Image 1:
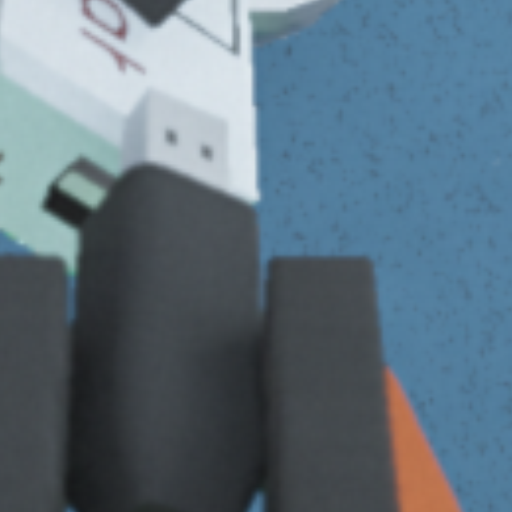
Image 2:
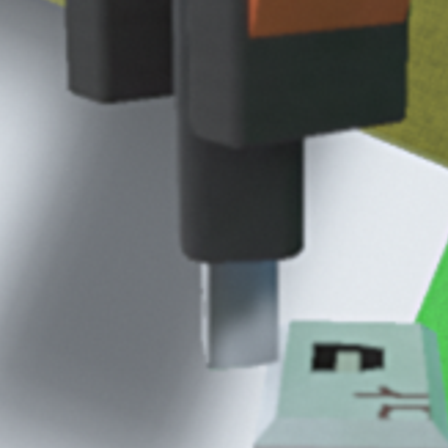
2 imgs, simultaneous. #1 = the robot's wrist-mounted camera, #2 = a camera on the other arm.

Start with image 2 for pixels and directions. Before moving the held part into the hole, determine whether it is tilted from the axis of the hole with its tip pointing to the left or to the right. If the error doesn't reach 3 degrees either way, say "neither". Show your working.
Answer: Tip at [240, 354]
20 mm back along its center line: [239, 168]
If it were straight, that would be at [239, 168]
The difference has a component of 0.0 px to the right
At about 10.02 px/mm, that's 0.0 / 10.02 = 0.0 mm
Its back end leans asin(0.0 / 20) = 0° that way
Answer: neither
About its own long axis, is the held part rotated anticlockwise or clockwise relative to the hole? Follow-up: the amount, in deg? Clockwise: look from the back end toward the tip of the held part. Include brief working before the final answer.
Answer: Across its tip, its midline runs from [205, 356] to [275, 353]
Matched to the hole, that would run from [205, 353] to [275, 355]
So it's rolled about 10° anticlockwise
Answer: 10 degrees anticlockwise
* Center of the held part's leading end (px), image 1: [168, 129]
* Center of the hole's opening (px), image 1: [90, 200]
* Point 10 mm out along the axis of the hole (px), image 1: [86, 280]
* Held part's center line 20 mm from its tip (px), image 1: [166, 294]
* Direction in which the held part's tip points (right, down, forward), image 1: [-0.01, -0.54, 0.84]
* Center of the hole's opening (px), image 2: [348, 357]
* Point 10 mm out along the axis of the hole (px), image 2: [349, 266]
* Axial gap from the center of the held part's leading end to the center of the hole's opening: 0.1 mm
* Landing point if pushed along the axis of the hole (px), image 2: [240, 355]
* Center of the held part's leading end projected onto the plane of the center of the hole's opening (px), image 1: [168, 127]
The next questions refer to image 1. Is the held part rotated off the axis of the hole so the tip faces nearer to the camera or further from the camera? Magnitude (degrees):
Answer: 0 degrees
